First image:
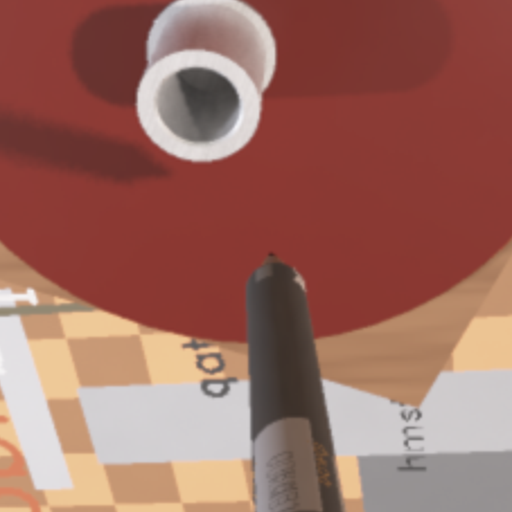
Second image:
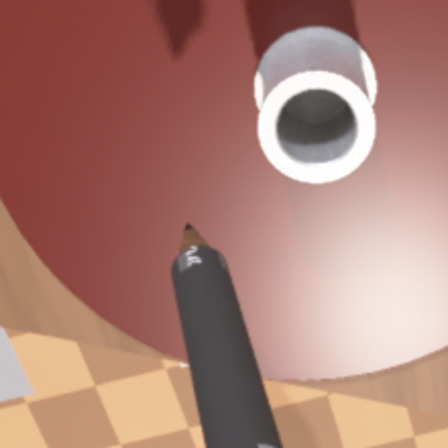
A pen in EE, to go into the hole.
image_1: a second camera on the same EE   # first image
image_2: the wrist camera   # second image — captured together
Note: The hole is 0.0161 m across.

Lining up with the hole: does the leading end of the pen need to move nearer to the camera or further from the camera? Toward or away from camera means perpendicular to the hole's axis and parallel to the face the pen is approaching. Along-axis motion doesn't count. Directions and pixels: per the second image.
Nearer
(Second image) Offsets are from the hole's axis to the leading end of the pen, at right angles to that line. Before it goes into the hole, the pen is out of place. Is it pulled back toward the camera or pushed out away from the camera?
Pushed out
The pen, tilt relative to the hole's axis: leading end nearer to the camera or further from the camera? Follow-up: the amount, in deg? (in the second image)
Nearer, 1°
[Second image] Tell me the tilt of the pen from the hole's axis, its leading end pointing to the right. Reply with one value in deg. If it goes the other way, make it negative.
-14
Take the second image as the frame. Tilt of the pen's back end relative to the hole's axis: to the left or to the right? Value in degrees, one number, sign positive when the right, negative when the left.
14
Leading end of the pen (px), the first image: (271,255)
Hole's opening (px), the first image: (198,107)
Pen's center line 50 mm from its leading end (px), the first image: (284,377)
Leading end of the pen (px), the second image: (188,225)
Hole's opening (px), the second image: (316,128)
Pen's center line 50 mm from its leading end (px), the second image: (227,380)
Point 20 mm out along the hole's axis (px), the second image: (317,167)
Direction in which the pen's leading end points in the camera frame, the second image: [-0.23, -0.52, 0.82]
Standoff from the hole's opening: 9 mm
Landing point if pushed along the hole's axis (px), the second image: (193,206)
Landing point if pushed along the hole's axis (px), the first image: (273,231)
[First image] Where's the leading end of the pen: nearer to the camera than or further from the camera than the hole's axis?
Further
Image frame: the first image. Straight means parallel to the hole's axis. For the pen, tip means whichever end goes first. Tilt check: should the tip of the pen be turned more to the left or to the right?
right
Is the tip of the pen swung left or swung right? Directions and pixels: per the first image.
It's swung left.
